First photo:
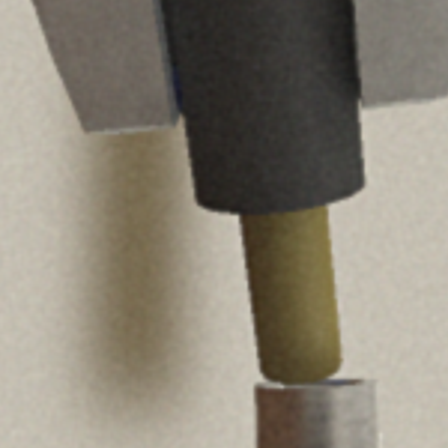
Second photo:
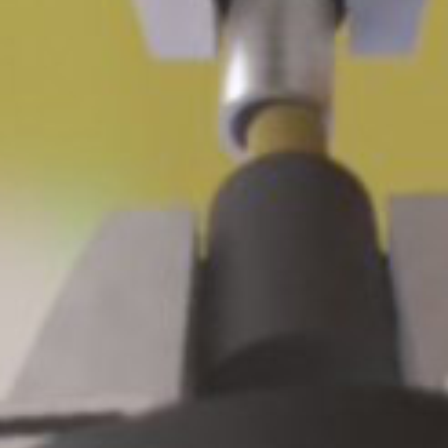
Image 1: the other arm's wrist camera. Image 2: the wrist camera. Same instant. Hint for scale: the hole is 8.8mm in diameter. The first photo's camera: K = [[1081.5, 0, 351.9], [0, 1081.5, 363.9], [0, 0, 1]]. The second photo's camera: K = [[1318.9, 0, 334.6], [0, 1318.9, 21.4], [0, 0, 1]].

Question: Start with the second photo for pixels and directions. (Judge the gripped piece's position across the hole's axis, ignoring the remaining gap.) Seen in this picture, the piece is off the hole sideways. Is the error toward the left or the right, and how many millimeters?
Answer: Toward the right, 1 mm
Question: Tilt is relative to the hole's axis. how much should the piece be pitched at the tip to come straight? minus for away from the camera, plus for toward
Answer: +20°
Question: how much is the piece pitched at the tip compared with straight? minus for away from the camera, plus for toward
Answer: -20°
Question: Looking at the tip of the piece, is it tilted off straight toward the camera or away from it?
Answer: Away
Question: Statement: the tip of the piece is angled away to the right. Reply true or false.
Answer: false
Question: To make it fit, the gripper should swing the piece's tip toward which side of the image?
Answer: Right
